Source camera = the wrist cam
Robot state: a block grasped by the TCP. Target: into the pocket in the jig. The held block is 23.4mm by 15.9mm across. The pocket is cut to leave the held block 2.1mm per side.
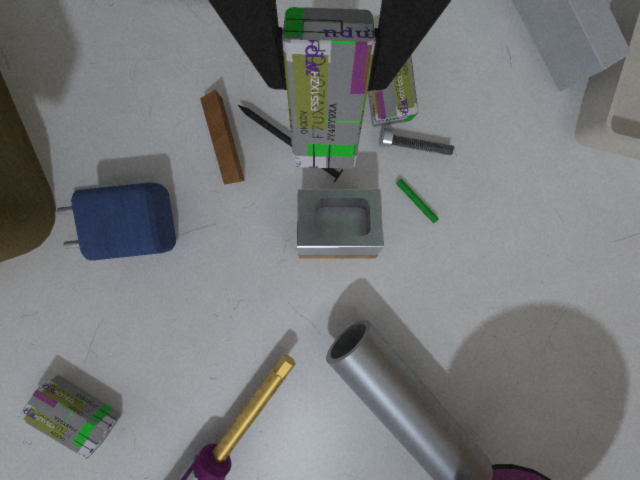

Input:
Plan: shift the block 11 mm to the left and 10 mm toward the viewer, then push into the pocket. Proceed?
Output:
No. That move goes the wrong way. Swing the block's back end 13° toward the viewer, pivoting on its tip. Shift the block 11 mm to the right and 10 mm toward the viewer. Then slide it straight in.
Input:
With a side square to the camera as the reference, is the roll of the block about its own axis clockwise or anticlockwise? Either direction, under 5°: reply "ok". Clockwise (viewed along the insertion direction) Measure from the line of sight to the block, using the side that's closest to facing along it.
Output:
ok
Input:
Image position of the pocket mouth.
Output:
(342, 216)
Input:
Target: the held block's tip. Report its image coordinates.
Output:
(324, 152)
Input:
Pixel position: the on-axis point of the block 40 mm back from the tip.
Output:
(328, 48)
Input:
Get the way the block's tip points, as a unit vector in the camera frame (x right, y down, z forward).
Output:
[-0.02, 0.47, 0.88]
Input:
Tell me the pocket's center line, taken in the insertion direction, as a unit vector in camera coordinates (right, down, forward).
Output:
[-0.01, 0.26, 0.97]
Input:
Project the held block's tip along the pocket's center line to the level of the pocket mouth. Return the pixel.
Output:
(323, 195)
